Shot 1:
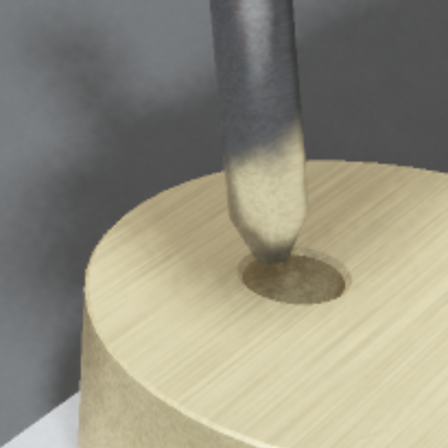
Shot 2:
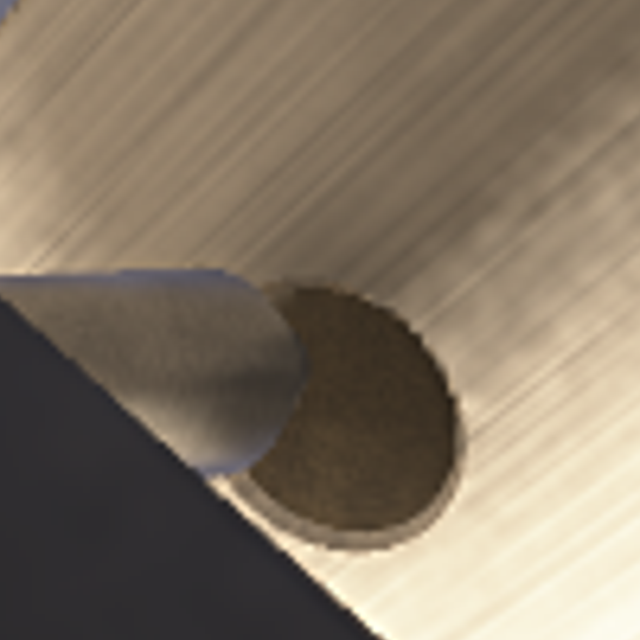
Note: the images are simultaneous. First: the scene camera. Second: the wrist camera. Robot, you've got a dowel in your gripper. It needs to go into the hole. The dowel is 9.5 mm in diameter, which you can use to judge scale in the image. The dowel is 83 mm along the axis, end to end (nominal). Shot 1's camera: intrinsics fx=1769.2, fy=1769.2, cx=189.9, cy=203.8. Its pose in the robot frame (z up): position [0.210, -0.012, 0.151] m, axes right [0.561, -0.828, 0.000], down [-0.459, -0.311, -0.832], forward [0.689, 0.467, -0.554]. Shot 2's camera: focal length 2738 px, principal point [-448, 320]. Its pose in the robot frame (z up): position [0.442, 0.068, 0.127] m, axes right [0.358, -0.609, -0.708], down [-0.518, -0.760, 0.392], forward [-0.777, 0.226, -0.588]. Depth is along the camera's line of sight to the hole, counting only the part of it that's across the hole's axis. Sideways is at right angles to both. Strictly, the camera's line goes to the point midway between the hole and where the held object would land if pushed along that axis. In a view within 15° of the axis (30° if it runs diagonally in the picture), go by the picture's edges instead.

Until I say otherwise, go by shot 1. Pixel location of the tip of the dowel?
[272, 259]
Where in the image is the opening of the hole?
[294, 274]
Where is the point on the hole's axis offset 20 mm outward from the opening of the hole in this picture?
[311, 119]
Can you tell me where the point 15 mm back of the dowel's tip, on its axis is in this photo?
[262, 134]
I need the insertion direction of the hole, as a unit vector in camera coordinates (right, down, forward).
[-0.07, 0.88, 0.47]
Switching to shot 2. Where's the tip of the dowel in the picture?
[274, 366]
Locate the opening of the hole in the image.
[325, 416]
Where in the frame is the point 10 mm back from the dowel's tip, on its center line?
[145, 377]
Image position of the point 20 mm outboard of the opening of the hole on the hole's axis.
[97, 588]
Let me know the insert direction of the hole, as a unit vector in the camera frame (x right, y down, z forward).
[0.66, -0.33, 0.68]
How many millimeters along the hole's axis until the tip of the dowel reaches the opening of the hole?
0.7 mm
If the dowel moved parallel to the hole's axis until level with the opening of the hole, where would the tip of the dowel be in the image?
[282, 360]
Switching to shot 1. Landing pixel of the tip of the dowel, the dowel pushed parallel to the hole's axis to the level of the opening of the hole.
[272, 264]
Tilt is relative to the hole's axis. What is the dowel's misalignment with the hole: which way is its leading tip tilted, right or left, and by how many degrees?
Right, 10 degrees
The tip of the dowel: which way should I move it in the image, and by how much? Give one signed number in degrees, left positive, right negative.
10°
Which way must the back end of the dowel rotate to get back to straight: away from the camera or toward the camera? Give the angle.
Toward the camera, 14°
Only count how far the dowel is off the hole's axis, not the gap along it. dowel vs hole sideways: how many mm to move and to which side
2.7 mm, right
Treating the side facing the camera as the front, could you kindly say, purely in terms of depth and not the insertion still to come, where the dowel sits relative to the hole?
Behind it
